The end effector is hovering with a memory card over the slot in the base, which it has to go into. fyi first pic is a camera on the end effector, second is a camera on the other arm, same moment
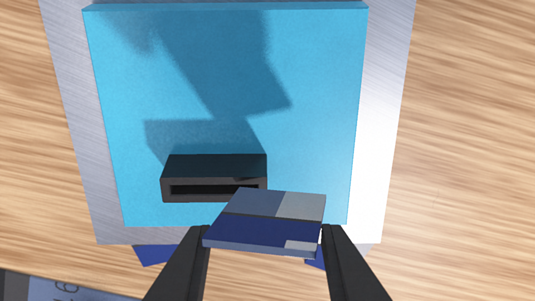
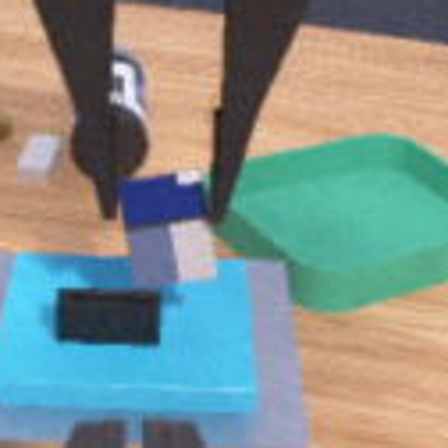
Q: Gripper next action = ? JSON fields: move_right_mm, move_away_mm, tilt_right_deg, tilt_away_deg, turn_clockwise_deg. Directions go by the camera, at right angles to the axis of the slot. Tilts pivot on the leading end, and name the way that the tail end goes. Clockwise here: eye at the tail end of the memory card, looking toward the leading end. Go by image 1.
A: {"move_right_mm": -19.1, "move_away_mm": 3.1, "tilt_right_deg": 12, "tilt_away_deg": 12, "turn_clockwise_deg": 0}
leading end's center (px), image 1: [282, 193]
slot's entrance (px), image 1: [214, 190]
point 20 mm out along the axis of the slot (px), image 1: [206, 235]
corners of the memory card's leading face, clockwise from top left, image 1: [239, 186], [326, 194], [326, 201], [239, 193]
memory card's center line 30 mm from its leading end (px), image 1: [259, 244]
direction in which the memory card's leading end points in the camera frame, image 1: [0.20, -0.26, 0.94]
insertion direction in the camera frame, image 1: [0.00, -0.48, 0.88]
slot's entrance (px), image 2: [109, 297]
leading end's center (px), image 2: [176, 282]
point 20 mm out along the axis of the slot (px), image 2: [109, 236]
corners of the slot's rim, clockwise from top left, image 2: [66, 292], [152, 295], [152, 301], [65, 298]
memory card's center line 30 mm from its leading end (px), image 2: [158, 182]
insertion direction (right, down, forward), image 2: [-0.02, 0.87, 0.48]
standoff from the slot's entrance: 4.7 mm
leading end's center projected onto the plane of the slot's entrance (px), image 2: [175, 296]
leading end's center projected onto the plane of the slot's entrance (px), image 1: [281, 184]
